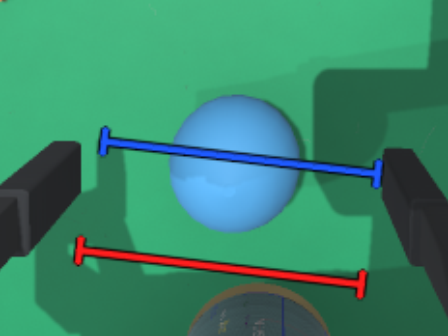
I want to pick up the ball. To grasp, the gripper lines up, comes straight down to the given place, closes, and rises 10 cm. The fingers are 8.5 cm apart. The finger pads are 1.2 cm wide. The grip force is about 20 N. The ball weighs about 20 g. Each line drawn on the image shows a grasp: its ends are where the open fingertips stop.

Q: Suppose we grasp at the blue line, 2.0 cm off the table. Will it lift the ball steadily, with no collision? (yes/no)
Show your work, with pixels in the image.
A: Open fingertips: (104, 141) and (377, 173)
Way in: clear.
The fingers overlap it by 2.0 cm from their tips.
Width at the pads: 3.9 cm
Once gripped, the pads press on it head-on.
Weight: about 20 g
Center of mass: (235, 161), 0.2 cm horizontally from the middle of where it's gripped
The pads can hold that.
Answer: yes
